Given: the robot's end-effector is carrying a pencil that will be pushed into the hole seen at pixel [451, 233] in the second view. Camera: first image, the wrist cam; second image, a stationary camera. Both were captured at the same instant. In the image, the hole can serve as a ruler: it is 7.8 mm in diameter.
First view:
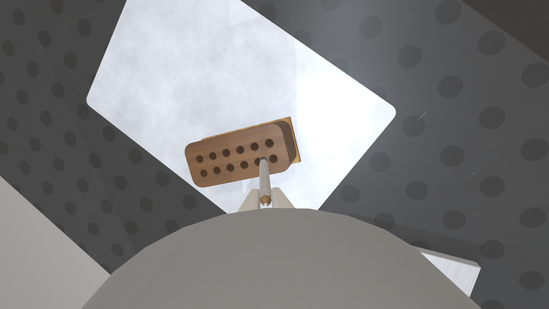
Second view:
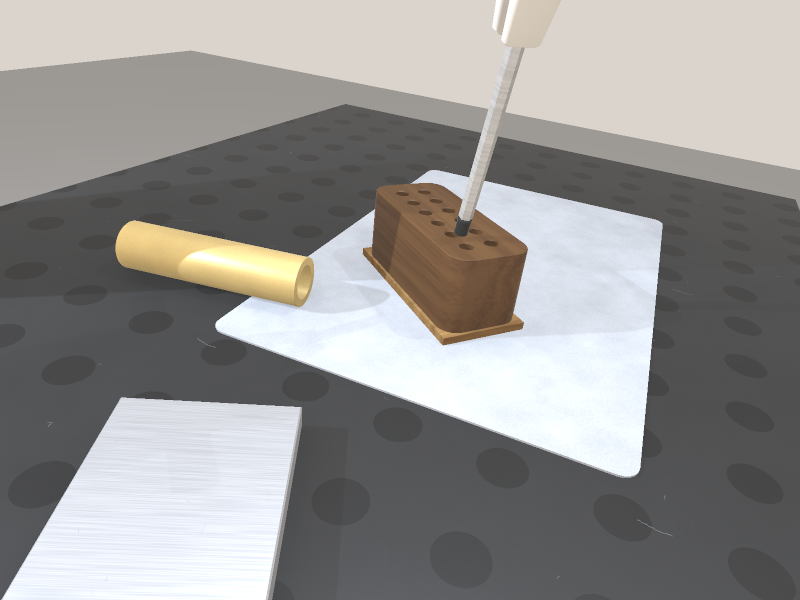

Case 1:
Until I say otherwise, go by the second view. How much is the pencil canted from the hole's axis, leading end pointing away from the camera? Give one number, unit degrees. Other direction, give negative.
16
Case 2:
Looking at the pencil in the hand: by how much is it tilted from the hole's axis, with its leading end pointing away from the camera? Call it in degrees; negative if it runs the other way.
16
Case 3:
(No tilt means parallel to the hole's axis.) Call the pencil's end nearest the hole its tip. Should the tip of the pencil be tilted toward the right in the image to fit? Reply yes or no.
yes
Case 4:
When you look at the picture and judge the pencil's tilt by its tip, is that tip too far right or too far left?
The tip is too far left.
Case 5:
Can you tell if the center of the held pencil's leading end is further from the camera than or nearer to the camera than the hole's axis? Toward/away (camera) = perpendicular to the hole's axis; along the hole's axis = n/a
nearer
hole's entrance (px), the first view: (258,161)
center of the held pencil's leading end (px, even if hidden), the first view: (263,160)
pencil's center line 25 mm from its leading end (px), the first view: (263,166)
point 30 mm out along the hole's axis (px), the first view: (247,169)
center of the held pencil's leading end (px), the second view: (460,233)
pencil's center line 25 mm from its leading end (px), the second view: (472,194)
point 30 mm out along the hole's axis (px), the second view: (460,178)
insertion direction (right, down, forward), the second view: [-0.09, 0.86, 0.51]
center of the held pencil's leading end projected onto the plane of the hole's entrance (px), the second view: (459,238)
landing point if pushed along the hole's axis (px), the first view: (264,159)
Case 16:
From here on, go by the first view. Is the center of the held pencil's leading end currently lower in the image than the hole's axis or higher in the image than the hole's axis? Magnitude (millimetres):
3 mm higher
